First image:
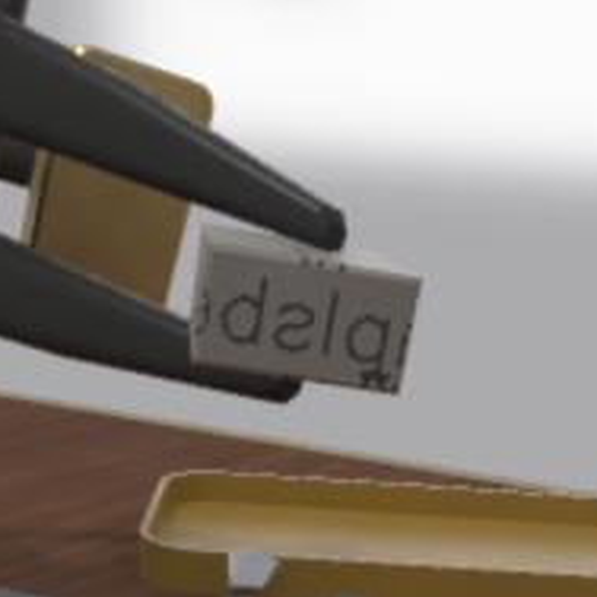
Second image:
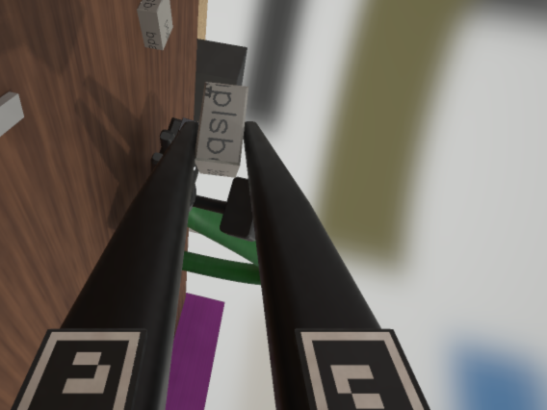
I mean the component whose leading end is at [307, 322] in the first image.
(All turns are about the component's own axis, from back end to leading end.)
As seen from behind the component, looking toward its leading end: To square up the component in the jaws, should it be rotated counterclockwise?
yes
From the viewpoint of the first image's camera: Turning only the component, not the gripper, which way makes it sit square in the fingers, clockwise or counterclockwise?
clockwise
